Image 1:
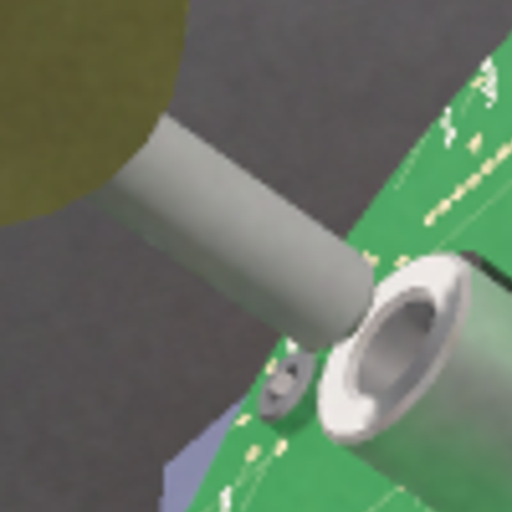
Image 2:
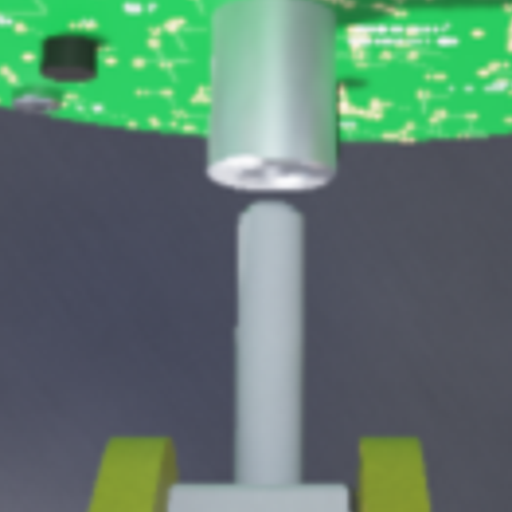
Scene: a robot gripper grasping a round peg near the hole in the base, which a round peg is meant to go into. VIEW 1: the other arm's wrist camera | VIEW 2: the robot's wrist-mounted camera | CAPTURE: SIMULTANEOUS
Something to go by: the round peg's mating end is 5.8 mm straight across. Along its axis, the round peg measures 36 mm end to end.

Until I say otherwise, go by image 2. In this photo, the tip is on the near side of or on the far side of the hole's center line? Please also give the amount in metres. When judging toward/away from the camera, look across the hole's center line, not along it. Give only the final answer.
0.000 m
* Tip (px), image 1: [349, 314]
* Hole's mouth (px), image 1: [388, 343]
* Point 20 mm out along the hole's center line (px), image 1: [97, 135]
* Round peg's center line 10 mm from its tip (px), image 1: [204, 212]
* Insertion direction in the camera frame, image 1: [0.77, 0.55, 0.32]
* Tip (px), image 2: [271, 207]
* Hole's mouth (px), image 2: [271, 176]
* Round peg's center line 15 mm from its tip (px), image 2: [269, 377]
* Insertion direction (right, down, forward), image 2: [0.01, -0.93, 0.37]
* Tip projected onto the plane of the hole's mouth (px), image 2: [272, 176]
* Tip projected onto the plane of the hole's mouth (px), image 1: [389, 342]
